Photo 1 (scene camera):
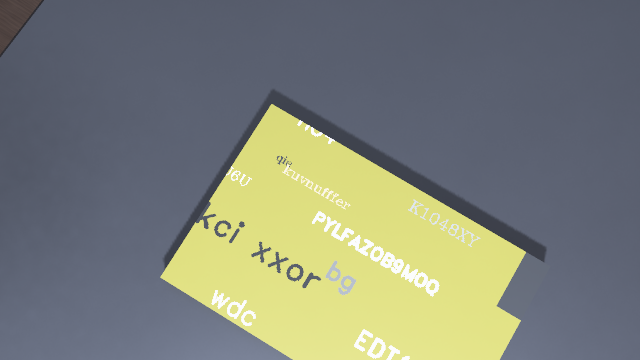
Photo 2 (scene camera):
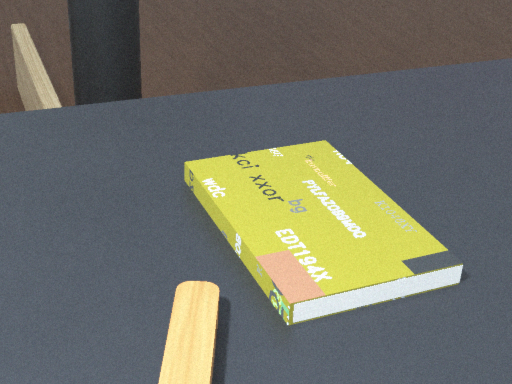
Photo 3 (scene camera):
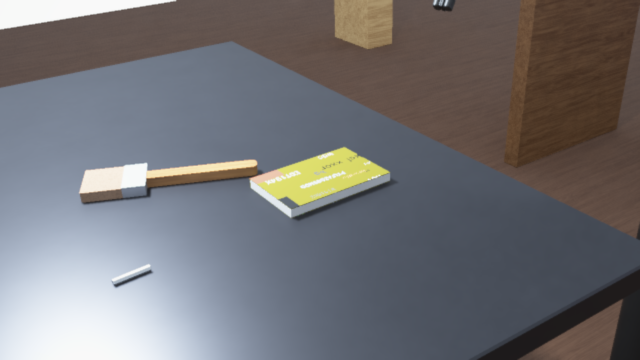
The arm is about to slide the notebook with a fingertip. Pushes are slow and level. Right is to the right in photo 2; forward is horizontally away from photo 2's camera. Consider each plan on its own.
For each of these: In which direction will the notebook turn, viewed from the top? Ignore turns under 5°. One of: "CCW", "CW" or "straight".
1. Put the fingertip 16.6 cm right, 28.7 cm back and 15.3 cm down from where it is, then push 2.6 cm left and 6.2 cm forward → straight
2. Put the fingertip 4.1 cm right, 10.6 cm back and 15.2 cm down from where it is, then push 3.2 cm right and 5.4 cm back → CCW
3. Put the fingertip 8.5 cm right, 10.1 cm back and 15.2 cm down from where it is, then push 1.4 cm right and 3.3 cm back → straight
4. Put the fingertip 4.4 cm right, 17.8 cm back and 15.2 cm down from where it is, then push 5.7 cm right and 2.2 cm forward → CW
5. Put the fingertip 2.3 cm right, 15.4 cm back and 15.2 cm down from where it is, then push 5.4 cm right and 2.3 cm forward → CW
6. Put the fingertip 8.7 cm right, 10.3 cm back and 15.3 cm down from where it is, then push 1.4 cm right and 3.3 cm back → straight
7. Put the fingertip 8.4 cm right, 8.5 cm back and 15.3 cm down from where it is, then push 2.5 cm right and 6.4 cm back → straight
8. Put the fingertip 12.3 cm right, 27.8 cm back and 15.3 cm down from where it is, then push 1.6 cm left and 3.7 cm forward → CW
